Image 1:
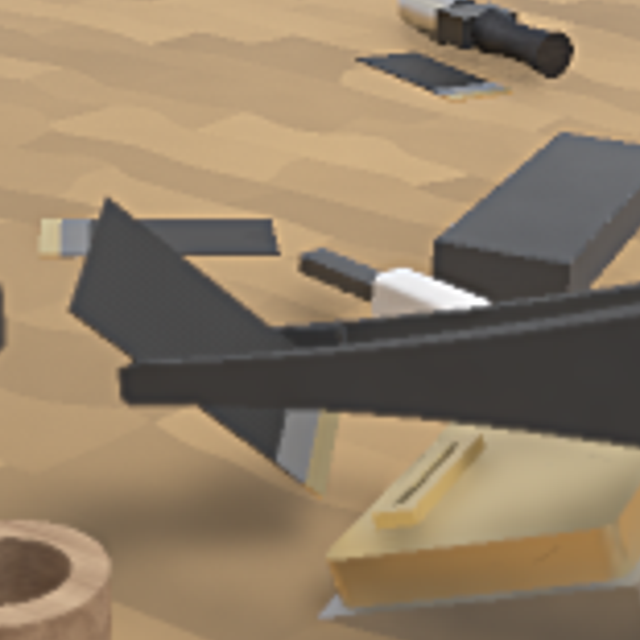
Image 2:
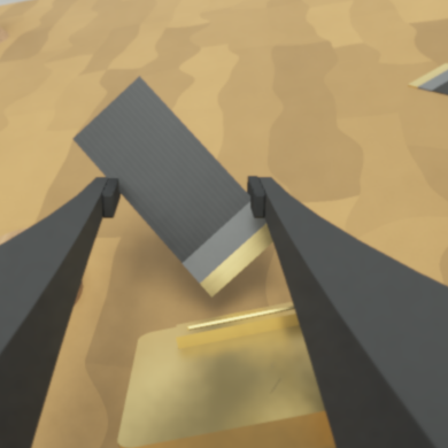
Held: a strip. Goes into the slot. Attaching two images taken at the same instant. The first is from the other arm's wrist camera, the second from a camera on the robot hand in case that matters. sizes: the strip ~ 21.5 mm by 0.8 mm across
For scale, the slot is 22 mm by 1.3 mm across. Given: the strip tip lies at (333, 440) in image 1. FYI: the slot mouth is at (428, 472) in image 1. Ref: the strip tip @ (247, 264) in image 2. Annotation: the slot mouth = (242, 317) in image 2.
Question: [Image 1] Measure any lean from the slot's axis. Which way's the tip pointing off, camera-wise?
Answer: Away from the camera.
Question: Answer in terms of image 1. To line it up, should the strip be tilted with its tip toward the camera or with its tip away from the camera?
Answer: Tilt it 20° with its tip toward the camera.
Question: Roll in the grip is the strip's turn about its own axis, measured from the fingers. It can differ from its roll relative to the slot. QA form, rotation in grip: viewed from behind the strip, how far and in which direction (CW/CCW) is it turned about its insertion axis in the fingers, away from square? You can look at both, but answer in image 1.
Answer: 11° CW
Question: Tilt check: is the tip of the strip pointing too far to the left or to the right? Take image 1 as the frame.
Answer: right
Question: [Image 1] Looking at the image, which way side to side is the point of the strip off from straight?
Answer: Right
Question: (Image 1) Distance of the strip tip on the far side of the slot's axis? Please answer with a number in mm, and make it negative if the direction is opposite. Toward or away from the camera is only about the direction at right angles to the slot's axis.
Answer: 11.0
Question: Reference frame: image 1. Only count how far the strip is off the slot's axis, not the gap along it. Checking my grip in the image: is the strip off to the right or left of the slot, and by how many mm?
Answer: Left, 12.0 mm
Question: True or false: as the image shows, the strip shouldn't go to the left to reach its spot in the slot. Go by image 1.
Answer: True
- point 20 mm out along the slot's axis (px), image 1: (389, 344)
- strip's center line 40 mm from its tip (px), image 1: (136, 289)
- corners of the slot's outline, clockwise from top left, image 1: (452, 443), (460, 442), (403, 503), (395, 504)
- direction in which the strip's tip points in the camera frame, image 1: [0.63, 0.55, 0.54]
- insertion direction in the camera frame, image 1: [0.27, 0.93, 0.25]
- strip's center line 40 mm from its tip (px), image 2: (130, 134)
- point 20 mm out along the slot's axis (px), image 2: (222, 221)
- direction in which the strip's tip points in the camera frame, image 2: [0.66, 0.74, -0.14]
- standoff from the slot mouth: 5.7 mm
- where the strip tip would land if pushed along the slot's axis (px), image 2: (252, 288)
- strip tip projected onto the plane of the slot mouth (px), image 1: (344, 475)
